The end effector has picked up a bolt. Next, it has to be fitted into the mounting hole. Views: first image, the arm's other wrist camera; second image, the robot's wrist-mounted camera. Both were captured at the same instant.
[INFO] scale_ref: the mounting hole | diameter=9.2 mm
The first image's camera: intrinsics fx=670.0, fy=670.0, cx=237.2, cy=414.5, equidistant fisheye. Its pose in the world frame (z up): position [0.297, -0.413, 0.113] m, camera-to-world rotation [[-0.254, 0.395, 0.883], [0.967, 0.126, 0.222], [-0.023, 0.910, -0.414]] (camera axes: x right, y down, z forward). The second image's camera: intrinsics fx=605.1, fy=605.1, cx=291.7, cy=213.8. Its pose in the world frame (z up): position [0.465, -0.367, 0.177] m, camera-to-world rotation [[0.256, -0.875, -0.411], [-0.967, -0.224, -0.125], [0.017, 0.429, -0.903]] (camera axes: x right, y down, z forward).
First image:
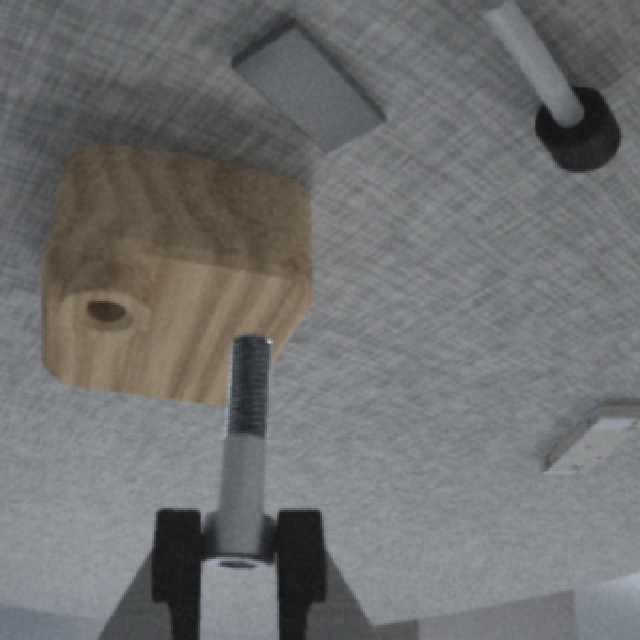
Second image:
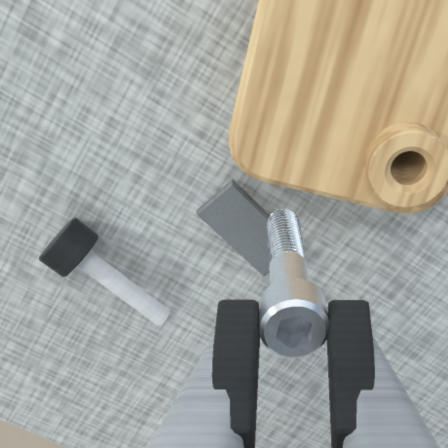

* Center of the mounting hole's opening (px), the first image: (104, 317)
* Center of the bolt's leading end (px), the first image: (252, 342)
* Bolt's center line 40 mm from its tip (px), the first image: (238, 549)
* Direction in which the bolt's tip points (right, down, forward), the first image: [0.07, -0.91, 0.41]
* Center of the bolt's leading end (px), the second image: (283, 223)
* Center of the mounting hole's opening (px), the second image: (410, 170)
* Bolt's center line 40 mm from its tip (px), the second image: (294, 322)
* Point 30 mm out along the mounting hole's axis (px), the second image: (438, 224)
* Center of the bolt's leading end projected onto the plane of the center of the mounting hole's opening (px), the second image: (283, 203)
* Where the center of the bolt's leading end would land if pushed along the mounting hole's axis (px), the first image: (253, 295)
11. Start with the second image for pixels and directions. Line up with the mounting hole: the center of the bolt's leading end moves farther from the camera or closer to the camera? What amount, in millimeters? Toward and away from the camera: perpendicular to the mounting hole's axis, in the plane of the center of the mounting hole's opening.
Closer, 0.3 mm
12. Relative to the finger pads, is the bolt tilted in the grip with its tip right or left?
Left
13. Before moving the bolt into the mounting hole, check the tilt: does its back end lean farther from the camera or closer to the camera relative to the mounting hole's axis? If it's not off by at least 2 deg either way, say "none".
none
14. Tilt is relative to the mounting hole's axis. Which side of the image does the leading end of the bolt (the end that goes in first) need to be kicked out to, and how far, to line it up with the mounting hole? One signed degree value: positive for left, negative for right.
-2°
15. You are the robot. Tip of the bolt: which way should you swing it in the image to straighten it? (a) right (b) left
a
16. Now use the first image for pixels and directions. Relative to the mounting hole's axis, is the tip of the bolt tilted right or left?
Right
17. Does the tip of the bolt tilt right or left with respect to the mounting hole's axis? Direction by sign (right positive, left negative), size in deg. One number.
2
